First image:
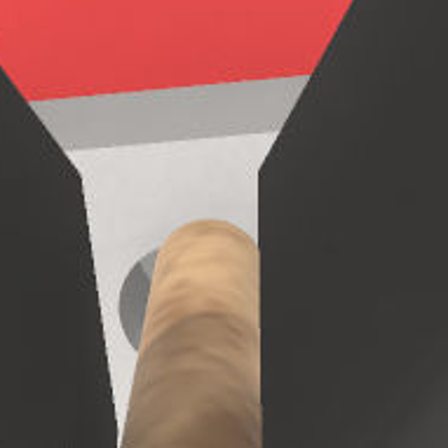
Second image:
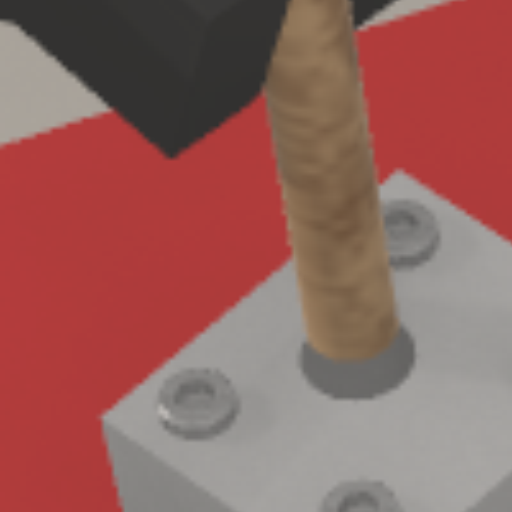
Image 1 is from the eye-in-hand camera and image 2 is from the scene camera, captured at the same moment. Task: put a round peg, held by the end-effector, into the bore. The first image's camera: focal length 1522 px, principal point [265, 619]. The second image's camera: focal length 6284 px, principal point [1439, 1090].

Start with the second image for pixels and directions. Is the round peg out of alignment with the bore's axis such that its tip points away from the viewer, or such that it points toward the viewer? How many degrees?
0 degrees
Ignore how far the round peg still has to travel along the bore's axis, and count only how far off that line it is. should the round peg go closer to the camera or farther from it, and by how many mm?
closer to the camera, 3.1 mm
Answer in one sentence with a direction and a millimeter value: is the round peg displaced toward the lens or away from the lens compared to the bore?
It is displaced 3.1 mm away from the lens.
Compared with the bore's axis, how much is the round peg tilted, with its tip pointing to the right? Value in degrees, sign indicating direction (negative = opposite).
-1
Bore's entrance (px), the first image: [186, 310]
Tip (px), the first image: [209, 274]
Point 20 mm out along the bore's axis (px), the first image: [169, 425]
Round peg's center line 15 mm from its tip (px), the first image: [202, 354]
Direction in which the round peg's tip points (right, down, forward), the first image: [0.00, -0.51, 0.86]
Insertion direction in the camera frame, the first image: [0.01, -0.50, 0.86]
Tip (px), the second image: [352, 326]
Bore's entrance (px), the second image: [357, 356]
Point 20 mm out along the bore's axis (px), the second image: [327, 188]
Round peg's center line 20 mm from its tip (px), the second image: [324, 158]
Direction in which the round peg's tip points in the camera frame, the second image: [-0.04, 0.55, 0.83]
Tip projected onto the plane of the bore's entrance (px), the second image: [352, 327]
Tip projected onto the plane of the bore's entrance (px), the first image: [210, 273]
